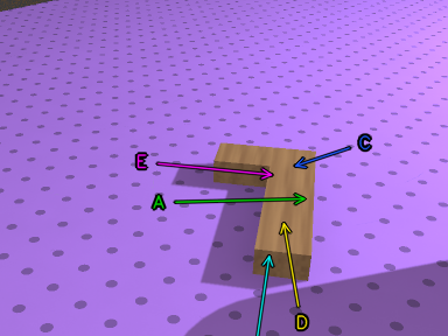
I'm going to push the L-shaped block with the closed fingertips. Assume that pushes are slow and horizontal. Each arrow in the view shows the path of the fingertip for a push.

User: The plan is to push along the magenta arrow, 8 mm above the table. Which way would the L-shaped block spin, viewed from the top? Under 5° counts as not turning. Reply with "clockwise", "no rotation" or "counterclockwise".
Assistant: clockwise
